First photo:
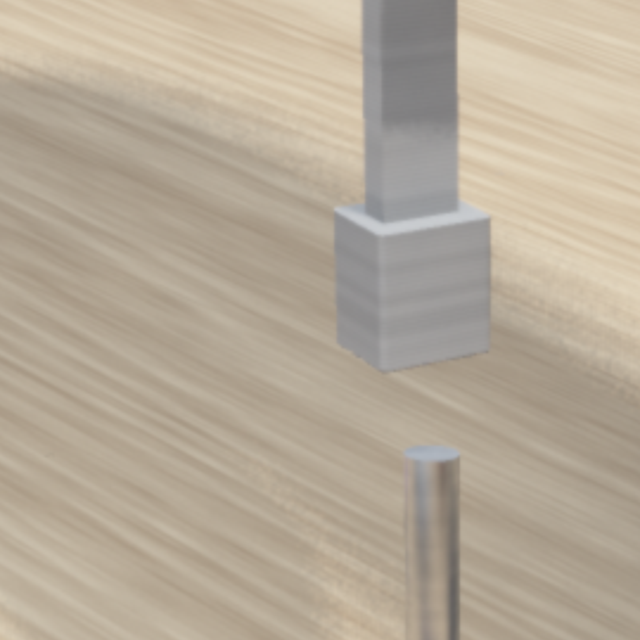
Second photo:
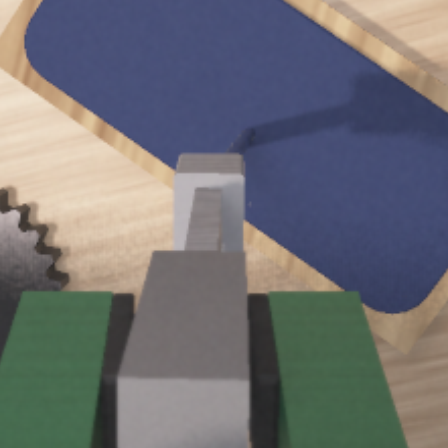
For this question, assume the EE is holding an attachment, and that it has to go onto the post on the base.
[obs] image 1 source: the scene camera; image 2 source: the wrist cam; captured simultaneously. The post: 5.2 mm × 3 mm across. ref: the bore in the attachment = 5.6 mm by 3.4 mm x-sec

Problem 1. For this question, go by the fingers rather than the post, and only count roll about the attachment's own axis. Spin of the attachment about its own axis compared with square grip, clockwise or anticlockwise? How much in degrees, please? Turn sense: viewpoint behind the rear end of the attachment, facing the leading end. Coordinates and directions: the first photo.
0°
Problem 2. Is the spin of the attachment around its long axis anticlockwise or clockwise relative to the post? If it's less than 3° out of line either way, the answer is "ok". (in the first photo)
Anticlockwise
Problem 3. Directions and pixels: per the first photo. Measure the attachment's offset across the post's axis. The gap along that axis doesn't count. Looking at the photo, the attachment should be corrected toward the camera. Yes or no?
Yes
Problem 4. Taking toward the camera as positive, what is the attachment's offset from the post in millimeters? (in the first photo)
-0.9 mm
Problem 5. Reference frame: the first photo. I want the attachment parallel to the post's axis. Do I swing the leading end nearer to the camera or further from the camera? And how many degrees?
Further, 7°
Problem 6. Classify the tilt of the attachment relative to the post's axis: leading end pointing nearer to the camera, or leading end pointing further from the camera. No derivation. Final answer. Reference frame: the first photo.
Nearer
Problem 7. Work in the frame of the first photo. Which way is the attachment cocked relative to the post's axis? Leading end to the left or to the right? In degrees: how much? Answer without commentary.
0°
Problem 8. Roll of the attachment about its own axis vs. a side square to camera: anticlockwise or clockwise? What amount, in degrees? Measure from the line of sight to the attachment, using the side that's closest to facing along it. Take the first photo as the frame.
Anticlockwise, 29°
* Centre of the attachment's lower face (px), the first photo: (413, 348)
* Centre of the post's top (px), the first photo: (431, 453)
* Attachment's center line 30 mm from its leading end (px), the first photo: (409, 22)
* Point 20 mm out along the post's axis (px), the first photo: (430, 256)
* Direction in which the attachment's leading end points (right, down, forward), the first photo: [-0.03, 0.93, 0.37]
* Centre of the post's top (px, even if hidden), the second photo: (210, 186)
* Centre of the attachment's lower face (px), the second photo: (211, 192)
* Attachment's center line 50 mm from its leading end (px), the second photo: (197, 318)
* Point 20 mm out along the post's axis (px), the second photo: (190, 212)
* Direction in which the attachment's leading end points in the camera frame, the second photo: [0.05, -0.14, 0.99]
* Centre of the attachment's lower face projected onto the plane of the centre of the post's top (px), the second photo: (220, 180)
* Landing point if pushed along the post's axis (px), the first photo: (414, 448)
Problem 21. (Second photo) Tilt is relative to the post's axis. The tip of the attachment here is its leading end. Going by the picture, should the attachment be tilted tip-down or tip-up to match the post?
tip-down
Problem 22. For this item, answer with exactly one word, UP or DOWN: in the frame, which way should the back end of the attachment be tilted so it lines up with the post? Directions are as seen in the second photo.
UP
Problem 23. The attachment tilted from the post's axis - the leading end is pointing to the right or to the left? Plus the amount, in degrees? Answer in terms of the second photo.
Left, 6°
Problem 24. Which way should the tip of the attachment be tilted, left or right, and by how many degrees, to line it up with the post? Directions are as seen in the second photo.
Right, 6 degrees
